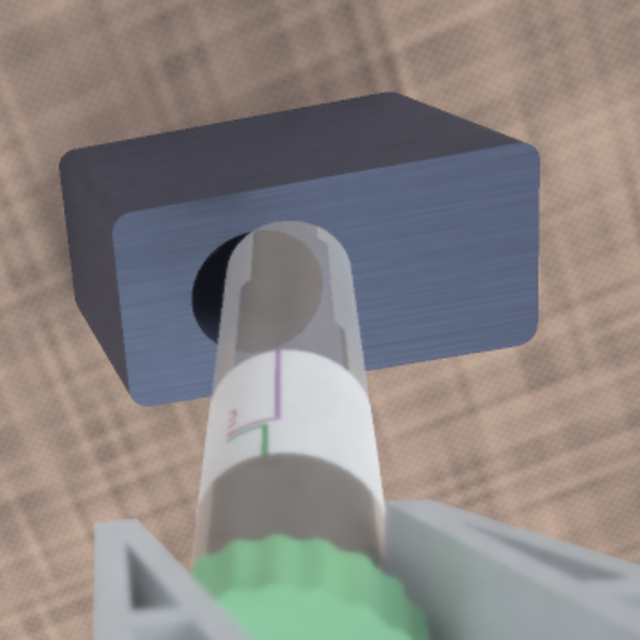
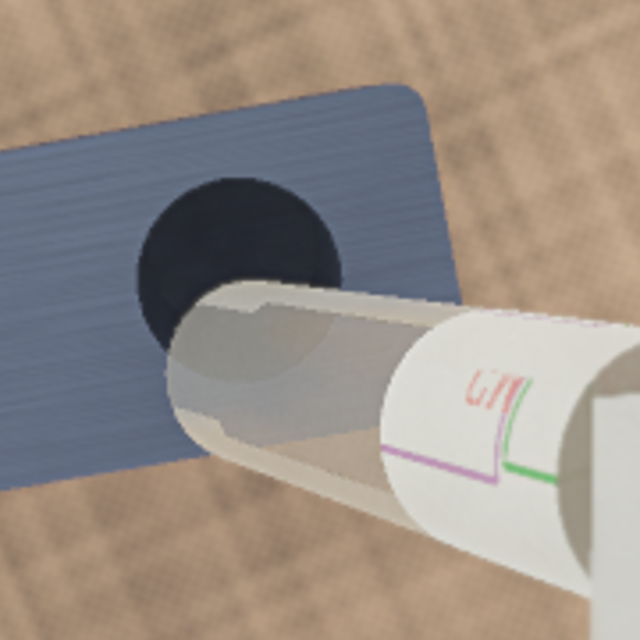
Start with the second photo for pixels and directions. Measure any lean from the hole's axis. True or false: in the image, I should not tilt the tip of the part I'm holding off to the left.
True
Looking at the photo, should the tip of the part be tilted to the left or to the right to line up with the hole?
To the right.
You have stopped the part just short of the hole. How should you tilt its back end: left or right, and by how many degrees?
Left, 19°
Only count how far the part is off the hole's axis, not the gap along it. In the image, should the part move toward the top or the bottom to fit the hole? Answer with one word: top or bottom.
top
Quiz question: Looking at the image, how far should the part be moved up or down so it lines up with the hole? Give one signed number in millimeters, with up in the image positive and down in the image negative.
+8 mm
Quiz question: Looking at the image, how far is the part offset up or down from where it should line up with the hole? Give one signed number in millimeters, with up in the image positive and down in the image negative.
-8 mm
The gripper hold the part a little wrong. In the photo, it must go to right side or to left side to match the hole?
Left side
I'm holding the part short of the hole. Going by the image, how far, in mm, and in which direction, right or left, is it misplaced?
1 mm, right
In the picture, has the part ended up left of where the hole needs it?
No
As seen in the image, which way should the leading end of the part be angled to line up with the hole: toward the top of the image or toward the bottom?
top
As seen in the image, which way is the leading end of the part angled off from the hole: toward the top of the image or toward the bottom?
bottom
